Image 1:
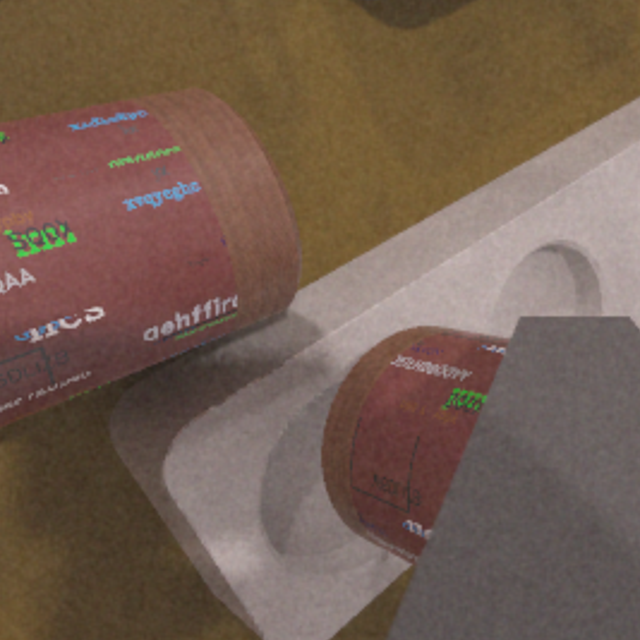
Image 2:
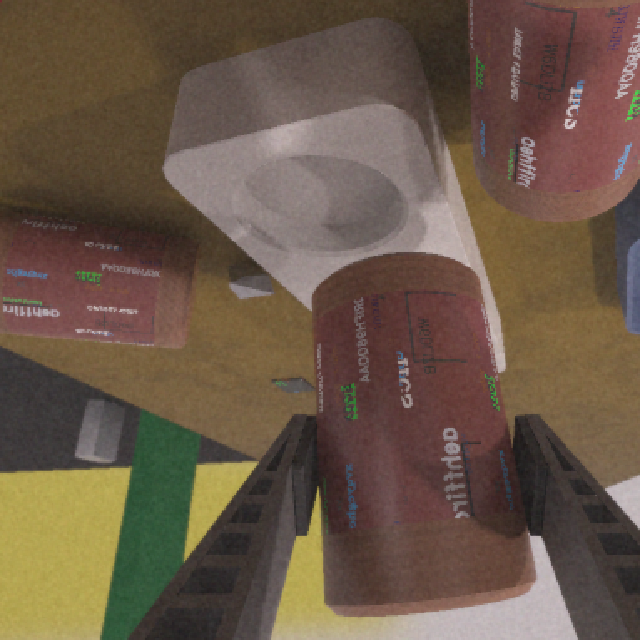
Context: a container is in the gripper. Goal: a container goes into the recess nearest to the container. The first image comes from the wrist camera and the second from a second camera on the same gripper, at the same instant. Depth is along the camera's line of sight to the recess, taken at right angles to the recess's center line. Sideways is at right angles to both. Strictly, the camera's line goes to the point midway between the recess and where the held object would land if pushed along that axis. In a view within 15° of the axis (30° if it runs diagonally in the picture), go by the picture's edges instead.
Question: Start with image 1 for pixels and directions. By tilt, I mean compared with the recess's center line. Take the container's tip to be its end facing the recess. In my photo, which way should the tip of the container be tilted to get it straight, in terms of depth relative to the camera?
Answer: Toward the camera
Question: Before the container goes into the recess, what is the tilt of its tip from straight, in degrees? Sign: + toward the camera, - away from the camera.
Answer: -3°
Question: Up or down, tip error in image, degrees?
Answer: Down 4°
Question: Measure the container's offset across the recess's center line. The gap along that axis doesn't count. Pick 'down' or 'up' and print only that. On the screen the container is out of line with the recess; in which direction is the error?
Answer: up
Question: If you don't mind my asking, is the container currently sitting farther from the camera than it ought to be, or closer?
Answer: closer
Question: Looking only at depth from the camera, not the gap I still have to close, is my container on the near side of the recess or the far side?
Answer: It's on the near side.
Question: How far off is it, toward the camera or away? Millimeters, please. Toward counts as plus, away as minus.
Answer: +15.7 mm
